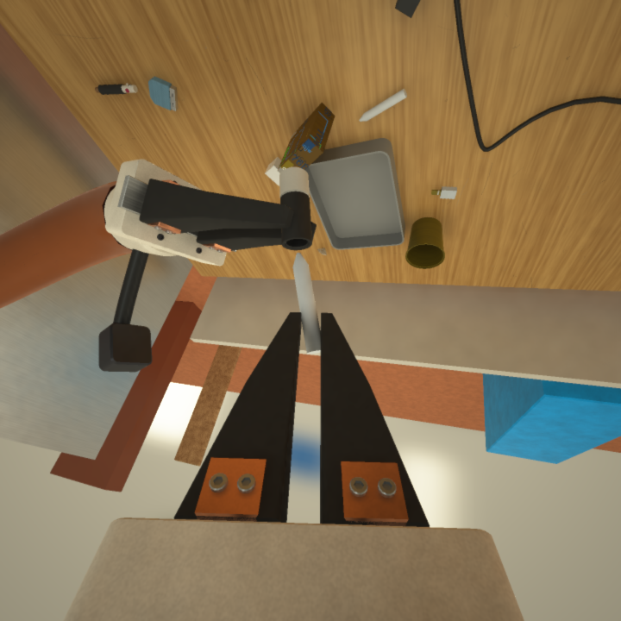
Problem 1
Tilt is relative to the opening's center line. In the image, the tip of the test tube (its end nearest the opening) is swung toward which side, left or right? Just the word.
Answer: left

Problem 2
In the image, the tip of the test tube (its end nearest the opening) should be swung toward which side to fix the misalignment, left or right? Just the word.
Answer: right

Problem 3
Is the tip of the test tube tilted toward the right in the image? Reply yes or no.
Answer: no

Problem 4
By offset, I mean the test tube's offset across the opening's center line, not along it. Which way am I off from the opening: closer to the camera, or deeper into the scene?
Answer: Deeper into the scene.

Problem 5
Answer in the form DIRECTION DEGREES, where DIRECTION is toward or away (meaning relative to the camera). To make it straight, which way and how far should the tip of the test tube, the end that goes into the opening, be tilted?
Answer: toward 3

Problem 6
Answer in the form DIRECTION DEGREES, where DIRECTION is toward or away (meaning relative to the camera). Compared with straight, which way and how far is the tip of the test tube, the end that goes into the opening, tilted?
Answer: away 3
